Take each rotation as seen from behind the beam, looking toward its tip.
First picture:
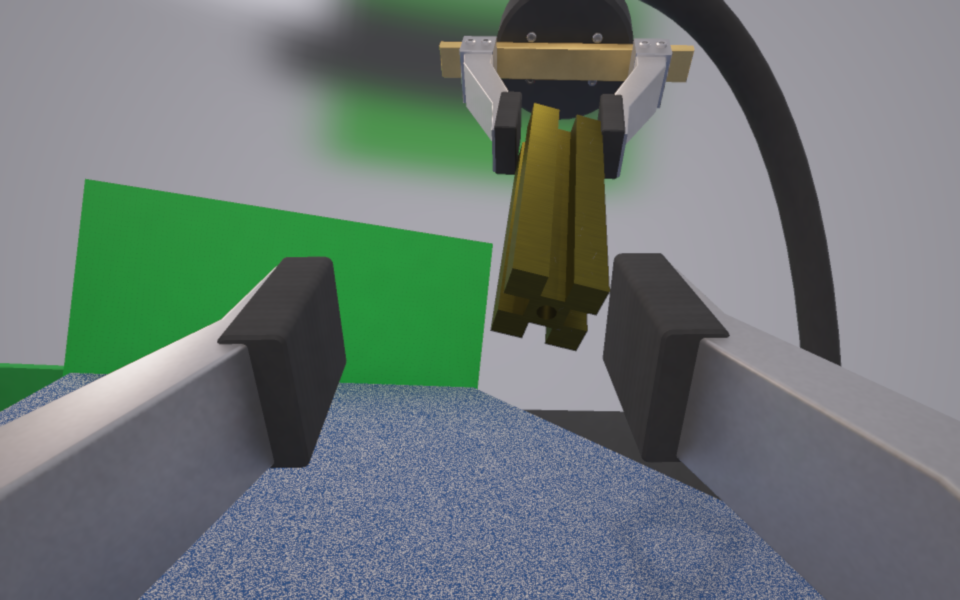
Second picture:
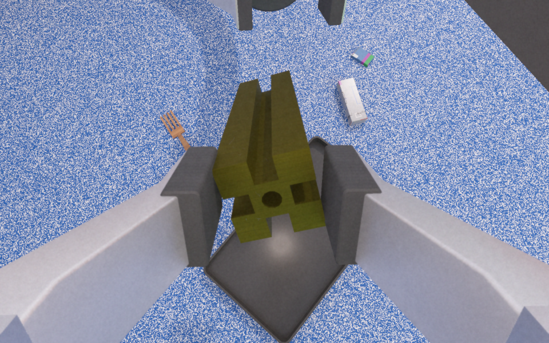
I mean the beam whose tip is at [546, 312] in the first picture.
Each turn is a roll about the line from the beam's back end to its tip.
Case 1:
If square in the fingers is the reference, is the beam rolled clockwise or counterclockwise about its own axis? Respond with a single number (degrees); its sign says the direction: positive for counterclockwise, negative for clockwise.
14

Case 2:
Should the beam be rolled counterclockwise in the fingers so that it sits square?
No
